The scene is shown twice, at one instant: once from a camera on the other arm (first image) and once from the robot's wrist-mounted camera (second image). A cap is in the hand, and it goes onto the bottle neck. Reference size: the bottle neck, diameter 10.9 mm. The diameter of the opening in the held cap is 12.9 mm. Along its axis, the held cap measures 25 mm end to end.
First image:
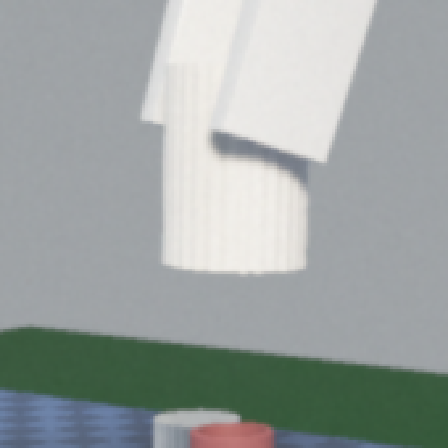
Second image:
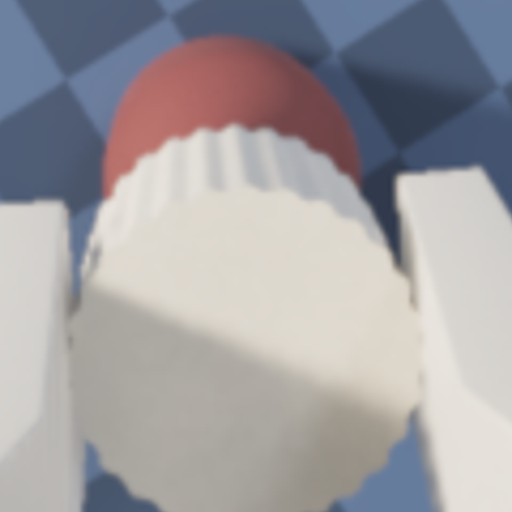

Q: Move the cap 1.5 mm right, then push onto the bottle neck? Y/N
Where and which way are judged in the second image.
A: Yes. It's already straight, so go ahead.
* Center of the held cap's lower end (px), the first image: [234, 263]
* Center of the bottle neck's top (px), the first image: [231, 429]
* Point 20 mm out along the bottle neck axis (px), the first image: [230, 276]
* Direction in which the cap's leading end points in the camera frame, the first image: [-0.04, 0.98, 0.22]
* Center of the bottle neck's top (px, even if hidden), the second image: [245, 222]
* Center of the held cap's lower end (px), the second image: [234, 270]
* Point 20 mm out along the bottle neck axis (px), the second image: [258, 265]
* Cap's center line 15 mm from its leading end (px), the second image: [240, 321]
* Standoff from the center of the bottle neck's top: 21.7 mm
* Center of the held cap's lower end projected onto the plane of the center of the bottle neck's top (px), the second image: [224, 222]
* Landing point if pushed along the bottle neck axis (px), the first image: [235, 432]
